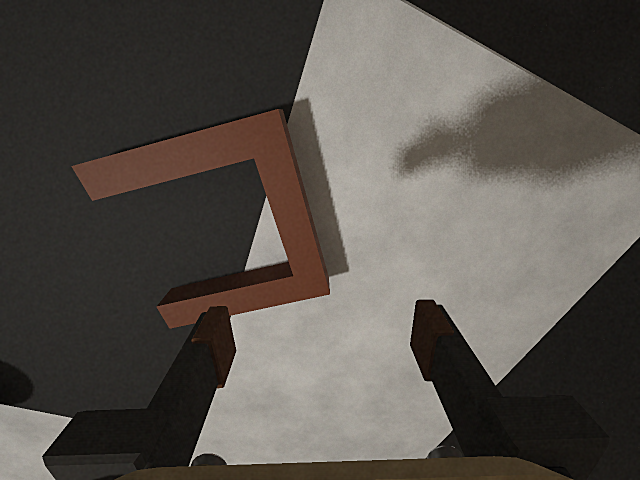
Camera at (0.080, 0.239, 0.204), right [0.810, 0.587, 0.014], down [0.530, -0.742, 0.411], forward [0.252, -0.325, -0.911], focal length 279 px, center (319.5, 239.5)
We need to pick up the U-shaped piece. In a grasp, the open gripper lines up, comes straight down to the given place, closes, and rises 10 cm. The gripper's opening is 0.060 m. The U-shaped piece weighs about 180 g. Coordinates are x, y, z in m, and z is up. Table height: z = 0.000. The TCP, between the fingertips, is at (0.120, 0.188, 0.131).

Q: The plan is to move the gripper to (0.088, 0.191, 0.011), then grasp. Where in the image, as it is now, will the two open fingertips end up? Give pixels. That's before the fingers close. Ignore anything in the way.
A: (240, 184) and (327, 181)

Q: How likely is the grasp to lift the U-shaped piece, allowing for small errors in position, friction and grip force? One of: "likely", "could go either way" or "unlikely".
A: likely
